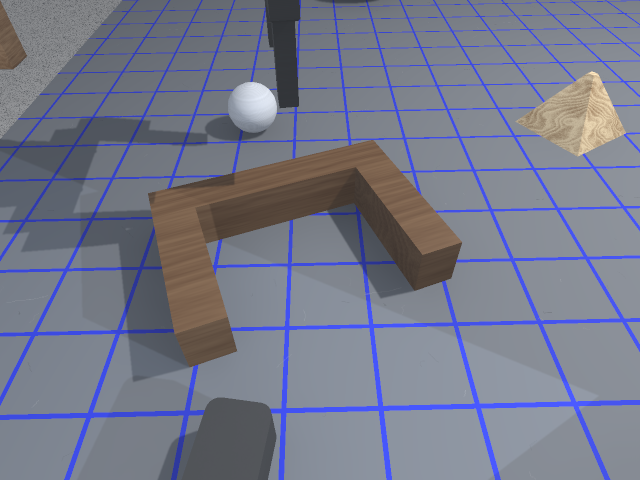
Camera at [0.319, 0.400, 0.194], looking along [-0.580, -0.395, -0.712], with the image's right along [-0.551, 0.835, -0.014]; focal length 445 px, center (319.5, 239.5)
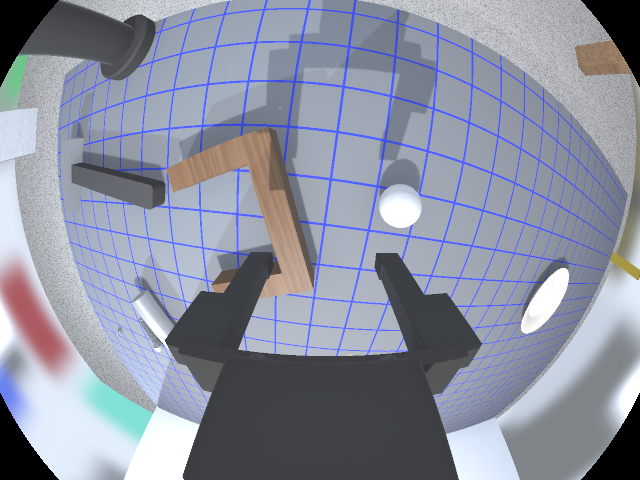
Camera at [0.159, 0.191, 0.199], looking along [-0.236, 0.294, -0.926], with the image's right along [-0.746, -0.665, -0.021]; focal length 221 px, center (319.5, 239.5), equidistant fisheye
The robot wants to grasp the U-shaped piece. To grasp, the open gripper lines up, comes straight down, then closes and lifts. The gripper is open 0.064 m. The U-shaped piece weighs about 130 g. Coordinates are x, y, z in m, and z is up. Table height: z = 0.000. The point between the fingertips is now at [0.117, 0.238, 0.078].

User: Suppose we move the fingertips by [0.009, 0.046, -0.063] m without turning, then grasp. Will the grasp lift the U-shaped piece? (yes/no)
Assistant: yes

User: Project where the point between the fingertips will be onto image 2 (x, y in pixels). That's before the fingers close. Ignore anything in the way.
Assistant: [284, 255]

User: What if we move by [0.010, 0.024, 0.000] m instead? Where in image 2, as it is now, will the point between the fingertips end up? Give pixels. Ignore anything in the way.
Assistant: [287, 275]

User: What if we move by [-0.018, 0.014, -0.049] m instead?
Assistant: [329, 256]

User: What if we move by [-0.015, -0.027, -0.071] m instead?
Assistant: [356, 214]

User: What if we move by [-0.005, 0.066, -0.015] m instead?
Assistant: [274, 308]
